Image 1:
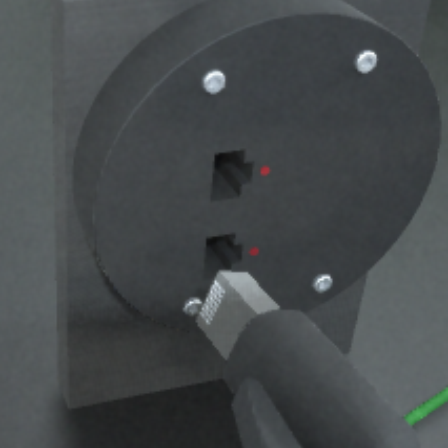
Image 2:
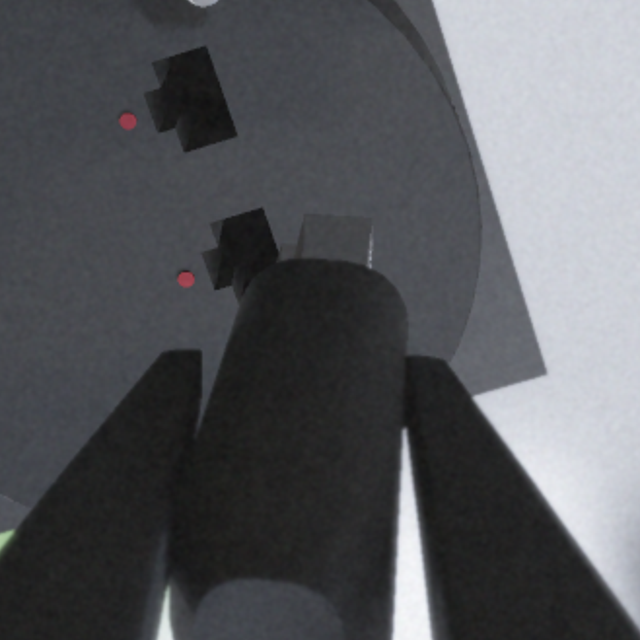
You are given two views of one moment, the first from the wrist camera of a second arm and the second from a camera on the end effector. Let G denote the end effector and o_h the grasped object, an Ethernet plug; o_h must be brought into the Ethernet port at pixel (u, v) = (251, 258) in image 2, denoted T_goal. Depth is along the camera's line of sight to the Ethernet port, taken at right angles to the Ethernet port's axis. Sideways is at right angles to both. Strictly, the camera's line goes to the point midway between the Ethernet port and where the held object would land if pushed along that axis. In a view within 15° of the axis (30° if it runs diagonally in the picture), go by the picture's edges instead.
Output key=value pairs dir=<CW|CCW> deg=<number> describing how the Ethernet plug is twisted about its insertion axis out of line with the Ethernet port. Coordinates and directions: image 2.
dir=CW deg=20

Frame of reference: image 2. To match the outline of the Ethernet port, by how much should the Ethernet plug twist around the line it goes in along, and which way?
Anticlockwise, 20°.

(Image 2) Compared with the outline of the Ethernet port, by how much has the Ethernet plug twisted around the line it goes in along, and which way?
Clockwise, 20°.

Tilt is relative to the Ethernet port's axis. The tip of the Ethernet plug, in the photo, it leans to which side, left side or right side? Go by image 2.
right

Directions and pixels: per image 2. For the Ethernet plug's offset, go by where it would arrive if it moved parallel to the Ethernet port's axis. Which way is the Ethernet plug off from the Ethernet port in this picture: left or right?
right

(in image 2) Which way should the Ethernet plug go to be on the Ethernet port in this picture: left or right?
left

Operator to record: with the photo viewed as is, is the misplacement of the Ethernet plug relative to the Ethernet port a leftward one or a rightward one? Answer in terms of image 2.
Rightward

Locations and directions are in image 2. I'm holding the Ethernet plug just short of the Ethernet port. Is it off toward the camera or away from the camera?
It's off toward the camera.

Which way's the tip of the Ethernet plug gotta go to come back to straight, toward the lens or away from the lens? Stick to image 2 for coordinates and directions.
Away
